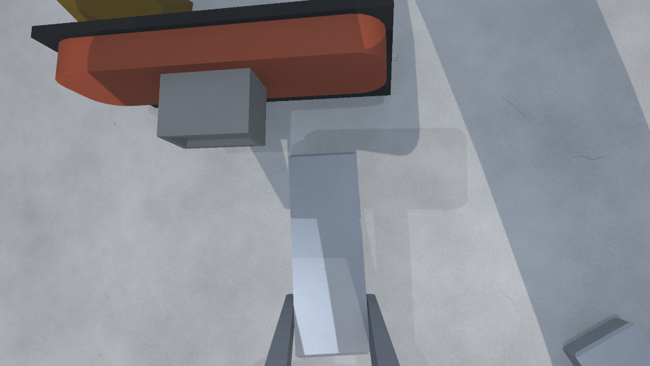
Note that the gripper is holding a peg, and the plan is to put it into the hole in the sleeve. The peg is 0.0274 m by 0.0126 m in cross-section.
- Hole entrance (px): [213, 141]
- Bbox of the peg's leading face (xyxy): [291, 151, 353, 161]
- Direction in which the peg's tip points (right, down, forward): [-0.05, -0.98, 0.19]
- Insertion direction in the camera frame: [0.00, -0.99, 0.14]
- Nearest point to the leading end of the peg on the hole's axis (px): [213, 147]
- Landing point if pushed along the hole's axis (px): [322, 151]

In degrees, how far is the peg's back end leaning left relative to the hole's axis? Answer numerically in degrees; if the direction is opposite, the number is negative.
-2.5

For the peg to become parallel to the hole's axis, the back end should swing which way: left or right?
Left

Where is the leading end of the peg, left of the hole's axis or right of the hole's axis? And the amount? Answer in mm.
Right, 42.8 mm

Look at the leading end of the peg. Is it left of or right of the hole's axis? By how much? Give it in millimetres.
Right, 42.8 mm

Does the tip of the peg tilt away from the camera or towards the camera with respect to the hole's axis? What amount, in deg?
Away, 3.5°

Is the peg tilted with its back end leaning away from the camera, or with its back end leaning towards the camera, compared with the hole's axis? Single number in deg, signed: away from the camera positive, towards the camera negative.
-3.5

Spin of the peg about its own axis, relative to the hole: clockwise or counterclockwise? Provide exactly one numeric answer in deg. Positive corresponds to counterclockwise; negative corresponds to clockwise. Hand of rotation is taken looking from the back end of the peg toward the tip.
-8.7

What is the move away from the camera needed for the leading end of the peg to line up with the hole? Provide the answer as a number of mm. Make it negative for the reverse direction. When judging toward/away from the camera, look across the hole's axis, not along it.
-11.2
